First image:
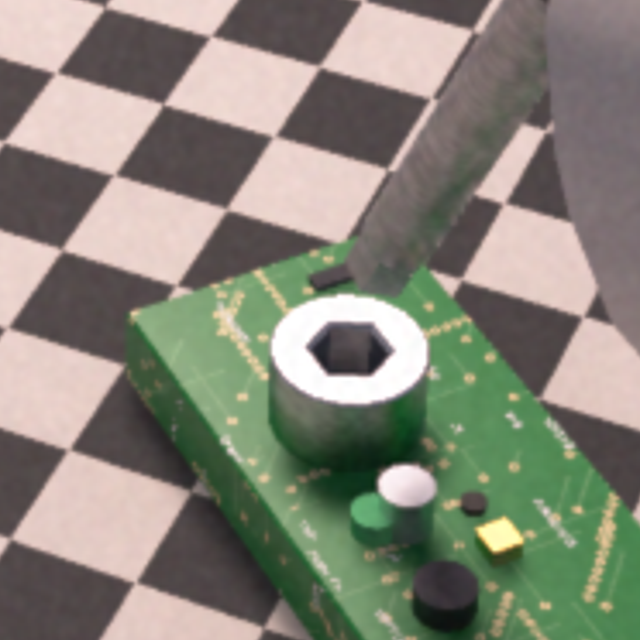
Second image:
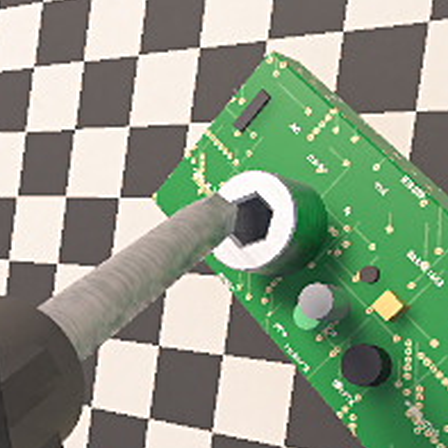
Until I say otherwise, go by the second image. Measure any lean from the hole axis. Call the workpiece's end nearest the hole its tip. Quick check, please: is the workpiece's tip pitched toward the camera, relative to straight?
No

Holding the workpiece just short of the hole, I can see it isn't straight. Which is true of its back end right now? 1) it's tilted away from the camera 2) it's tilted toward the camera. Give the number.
2

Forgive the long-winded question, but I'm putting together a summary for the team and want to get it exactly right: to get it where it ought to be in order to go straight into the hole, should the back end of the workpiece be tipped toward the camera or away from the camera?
Away

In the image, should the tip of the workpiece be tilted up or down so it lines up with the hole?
down

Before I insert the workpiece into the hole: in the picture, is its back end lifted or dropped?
Dropped

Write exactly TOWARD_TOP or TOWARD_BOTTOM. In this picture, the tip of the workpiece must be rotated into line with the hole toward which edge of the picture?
TOWARD_BOTTOM

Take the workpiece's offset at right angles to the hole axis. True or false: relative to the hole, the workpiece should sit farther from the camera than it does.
True

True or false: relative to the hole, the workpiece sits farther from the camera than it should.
False

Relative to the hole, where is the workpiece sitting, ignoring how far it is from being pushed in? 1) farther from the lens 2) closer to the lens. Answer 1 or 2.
2
